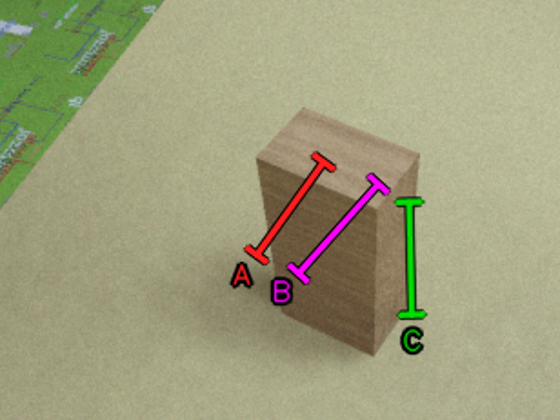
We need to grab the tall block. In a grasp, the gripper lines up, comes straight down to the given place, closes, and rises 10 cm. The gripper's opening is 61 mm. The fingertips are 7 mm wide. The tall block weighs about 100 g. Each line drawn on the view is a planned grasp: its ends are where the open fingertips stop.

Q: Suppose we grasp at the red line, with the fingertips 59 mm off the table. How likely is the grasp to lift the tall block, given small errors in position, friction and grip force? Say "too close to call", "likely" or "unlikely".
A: likely
